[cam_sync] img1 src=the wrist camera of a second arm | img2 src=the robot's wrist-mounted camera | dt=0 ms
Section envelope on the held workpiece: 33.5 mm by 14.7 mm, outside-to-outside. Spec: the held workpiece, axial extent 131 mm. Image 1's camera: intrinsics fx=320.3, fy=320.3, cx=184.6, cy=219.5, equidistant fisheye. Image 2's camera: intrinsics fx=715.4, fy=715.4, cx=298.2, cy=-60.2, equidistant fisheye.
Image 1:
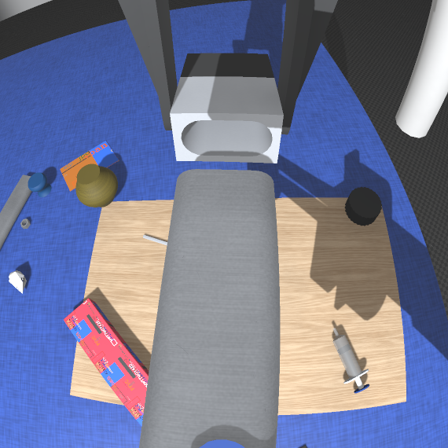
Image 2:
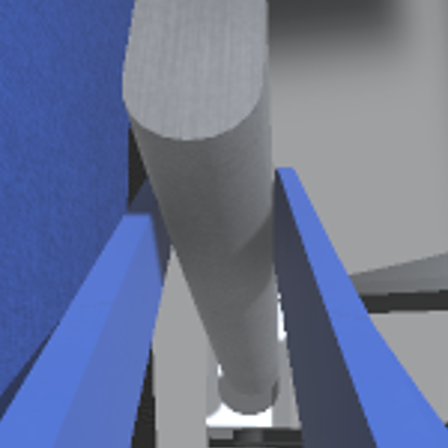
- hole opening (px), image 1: (226, 138)
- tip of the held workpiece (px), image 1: (225, 184)
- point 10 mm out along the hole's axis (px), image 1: (226, 154)
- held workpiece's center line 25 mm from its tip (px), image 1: (222, 248)
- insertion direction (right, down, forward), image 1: [0.11, -0.78, 0.62]
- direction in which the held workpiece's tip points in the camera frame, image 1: [0.10, -0.83, 0.54]
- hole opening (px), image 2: (248, 357)
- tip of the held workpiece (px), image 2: (251, 335)
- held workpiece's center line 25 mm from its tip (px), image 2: (246, 308)
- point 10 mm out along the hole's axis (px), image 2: (250, 349)
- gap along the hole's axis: 25 mm
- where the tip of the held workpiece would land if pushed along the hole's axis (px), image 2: (247, 357)
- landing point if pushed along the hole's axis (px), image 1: (226, 139)

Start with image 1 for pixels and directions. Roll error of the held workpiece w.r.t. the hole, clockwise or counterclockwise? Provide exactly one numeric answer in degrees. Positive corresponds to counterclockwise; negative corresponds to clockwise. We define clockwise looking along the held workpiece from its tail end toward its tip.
0

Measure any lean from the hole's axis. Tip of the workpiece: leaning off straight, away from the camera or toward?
Toward

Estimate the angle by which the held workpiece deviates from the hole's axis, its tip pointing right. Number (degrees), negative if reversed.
0

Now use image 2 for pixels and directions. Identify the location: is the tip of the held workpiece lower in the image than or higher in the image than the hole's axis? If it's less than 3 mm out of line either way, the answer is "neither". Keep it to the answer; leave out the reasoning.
neither
